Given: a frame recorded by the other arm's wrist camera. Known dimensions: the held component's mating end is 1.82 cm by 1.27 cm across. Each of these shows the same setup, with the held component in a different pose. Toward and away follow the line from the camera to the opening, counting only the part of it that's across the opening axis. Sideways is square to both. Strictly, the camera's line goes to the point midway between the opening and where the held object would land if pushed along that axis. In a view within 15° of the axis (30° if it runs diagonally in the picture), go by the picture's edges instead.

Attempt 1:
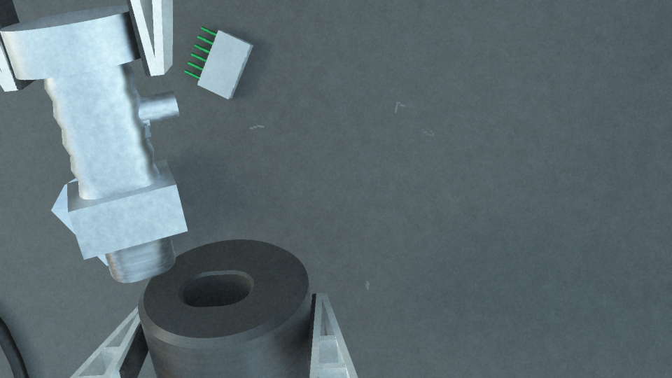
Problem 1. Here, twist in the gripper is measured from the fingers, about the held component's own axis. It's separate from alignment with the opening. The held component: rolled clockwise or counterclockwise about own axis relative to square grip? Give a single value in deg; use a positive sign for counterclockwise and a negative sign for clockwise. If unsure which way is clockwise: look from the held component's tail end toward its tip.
22

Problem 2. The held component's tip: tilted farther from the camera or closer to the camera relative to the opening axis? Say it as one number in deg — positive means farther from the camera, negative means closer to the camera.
-4

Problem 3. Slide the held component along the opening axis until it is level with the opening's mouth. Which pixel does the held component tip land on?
x=153, y=299

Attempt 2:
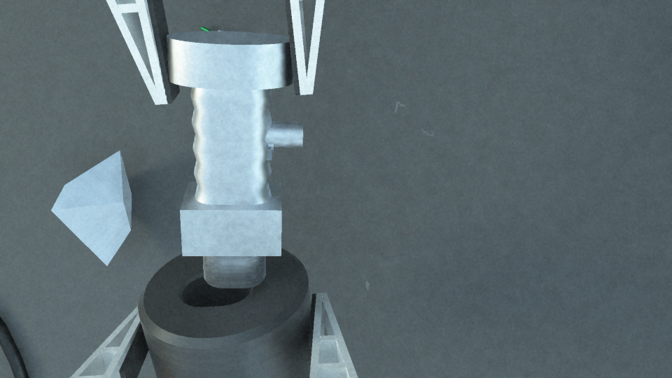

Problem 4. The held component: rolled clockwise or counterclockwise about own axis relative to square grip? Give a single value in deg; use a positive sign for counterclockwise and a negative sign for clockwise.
5

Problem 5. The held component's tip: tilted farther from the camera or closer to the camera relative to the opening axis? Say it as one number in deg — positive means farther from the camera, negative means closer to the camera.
-4

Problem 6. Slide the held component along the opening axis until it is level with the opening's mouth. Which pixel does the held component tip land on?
x=236, y=283

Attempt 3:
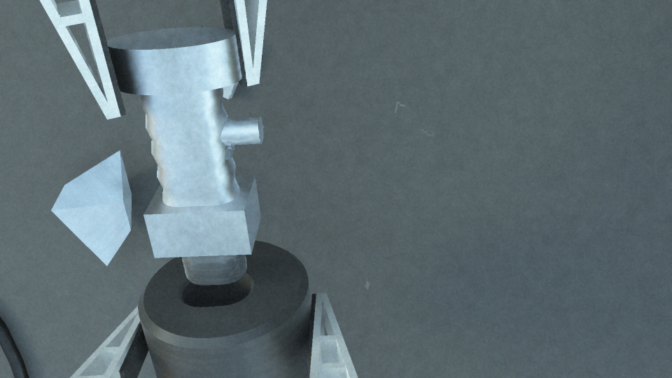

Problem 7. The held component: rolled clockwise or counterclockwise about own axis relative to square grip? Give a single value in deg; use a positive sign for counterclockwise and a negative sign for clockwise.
-26

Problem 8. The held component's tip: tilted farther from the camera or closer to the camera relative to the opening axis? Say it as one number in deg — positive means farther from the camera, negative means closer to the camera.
0

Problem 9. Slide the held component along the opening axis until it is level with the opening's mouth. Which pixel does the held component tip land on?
x=219, y=284

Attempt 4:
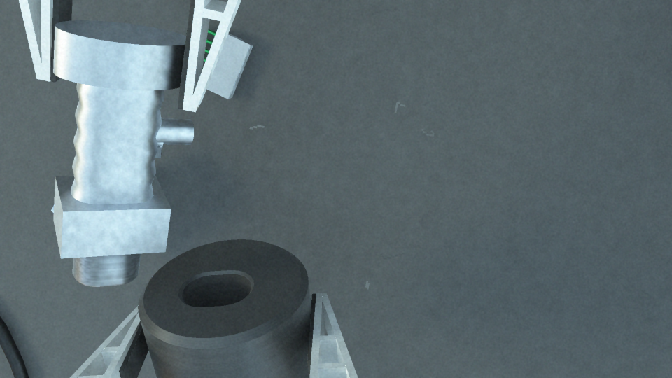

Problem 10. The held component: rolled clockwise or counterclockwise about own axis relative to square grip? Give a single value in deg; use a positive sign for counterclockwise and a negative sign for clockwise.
26

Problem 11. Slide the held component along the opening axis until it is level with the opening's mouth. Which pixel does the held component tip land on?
x=114, y=299

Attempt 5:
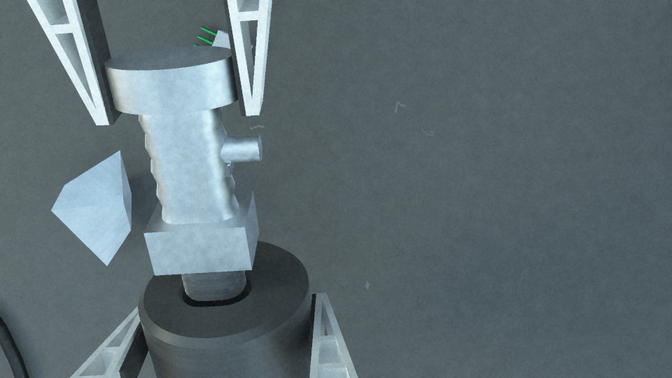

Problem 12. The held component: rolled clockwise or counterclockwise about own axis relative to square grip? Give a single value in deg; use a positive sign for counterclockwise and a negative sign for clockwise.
0

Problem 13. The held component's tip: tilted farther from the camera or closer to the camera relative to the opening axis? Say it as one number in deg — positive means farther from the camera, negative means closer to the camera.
0

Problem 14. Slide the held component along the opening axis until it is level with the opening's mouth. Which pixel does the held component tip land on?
x=216, y=287

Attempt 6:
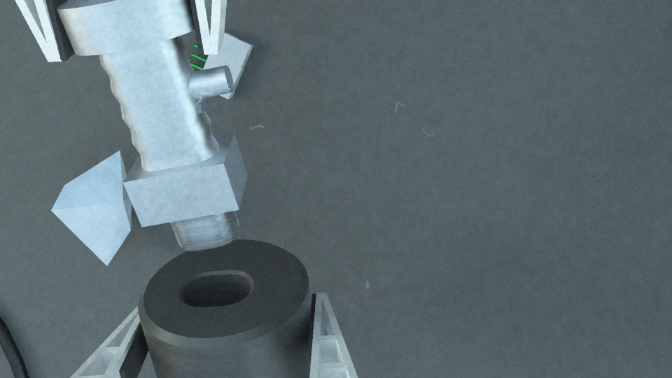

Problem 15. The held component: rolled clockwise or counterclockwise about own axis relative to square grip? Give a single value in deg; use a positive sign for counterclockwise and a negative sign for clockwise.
0

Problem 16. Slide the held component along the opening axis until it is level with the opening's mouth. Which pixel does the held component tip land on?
x=219, y=282

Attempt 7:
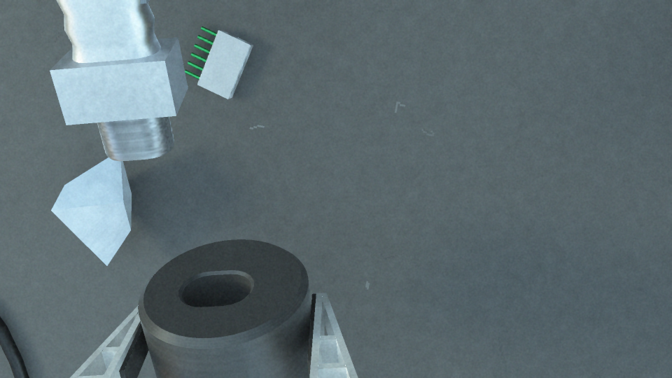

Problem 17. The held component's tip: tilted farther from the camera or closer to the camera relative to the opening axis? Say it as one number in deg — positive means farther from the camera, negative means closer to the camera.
0

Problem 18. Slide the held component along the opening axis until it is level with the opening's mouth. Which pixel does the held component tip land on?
x=173, y=284

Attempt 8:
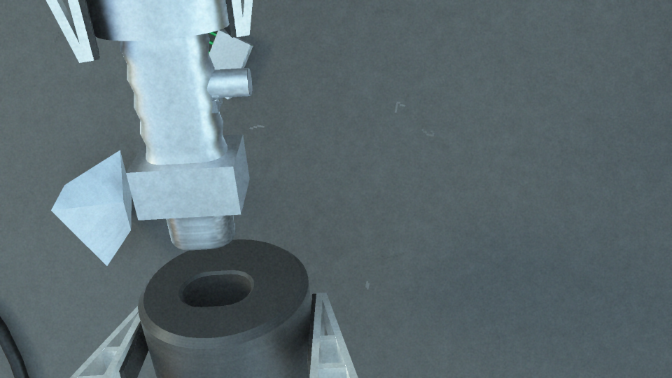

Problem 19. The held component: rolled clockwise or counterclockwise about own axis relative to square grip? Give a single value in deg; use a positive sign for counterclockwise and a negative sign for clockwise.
-20

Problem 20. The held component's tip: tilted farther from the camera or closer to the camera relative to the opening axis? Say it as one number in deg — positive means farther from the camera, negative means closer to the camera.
0

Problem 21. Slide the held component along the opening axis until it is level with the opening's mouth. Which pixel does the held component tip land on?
x=214, y=289
